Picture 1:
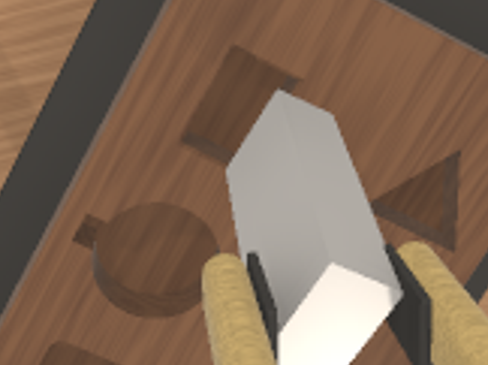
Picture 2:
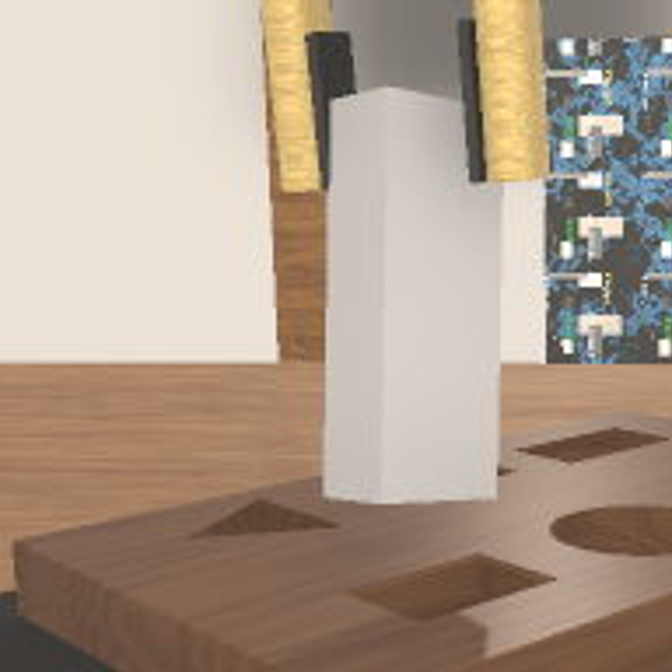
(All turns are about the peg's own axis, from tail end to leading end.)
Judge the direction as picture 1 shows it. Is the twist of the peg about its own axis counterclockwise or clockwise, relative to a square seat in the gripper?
Clockwise
